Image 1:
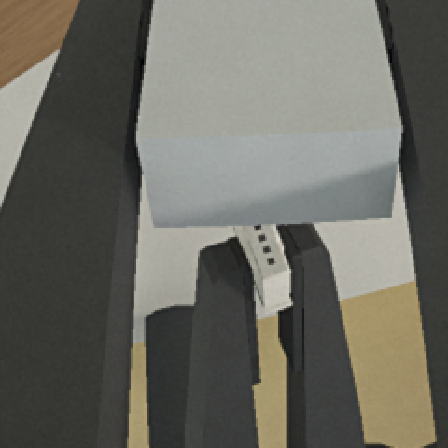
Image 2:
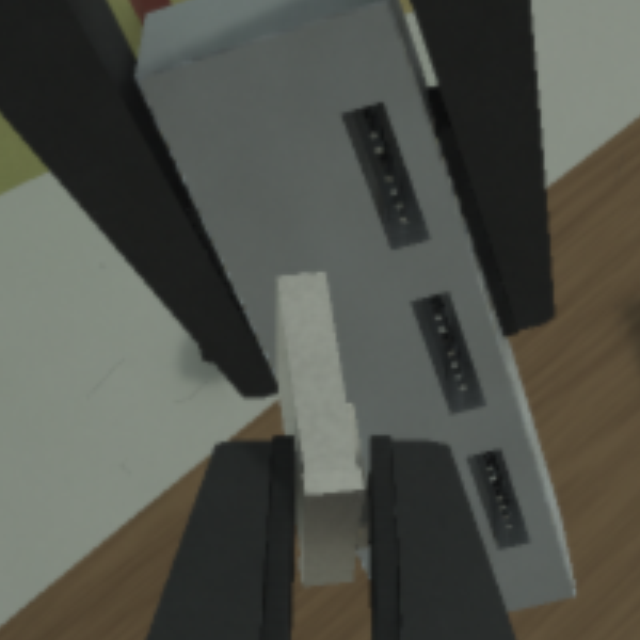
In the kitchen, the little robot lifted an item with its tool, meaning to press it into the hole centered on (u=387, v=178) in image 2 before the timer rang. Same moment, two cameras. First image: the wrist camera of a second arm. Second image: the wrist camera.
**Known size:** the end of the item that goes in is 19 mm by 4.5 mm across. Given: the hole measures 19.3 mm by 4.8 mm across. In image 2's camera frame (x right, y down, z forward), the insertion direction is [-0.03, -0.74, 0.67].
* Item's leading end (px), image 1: (255, 220)
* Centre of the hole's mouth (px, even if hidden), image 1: (323, 100)
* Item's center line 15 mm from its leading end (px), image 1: (257, 246)
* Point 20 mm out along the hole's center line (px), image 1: (320, 193)
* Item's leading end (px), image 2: (299, 327)
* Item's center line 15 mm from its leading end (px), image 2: (319, 461)
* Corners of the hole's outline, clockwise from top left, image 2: (340, 113), (383, 101), (431, 239), (391, 250)
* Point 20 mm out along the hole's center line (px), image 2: (400, 285)
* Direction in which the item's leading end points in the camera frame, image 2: [-0.13, -0.91, 0.39]
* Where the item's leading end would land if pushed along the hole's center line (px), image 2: (296, 192)
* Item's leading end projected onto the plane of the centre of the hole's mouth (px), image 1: (248, 111)

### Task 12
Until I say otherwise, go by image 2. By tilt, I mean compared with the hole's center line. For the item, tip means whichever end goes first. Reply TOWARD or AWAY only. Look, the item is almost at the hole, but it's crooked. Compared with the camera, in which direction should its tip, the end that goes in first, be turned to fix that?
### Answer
AWAY

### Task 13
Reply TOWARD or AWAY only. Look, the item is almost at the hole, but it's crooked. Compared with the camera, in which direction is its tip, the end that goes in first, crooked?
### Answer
TOWARD

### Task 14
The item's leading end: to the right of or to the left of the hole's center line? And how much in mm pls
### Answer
Left, 10.2 mm

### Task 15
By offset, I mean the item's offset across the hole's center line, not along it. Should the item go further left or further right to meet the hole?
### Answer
right

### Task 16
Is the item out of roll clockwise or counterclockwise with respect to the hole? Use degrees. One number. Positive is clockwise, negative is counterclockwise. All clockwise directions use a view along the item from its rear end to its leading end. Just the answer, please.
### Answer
18

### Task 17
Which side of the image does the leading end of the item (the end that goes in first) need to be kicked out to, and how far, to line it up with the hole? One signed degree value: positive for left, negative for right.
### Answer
-5°

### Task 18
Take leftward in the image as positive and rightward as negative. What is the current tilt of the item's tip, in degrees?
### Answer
5°

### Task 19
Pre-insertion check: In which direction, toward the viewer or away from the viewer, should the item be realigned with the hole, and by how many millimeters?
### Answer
Toward the viewer, 1.0 mm

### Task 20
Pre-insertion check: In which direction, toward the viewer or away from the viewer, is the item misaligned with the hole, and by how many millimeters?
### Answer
Away from the viewer, 1.0 mm

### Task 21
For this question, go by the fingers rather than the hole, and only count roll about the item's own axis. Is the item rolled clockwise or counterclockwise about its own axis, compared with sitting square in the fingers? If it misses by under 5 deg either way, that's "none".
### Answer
none

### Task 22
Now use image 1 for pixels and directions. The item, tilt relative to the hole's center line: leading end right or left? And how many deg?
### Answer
Right, 1 deg
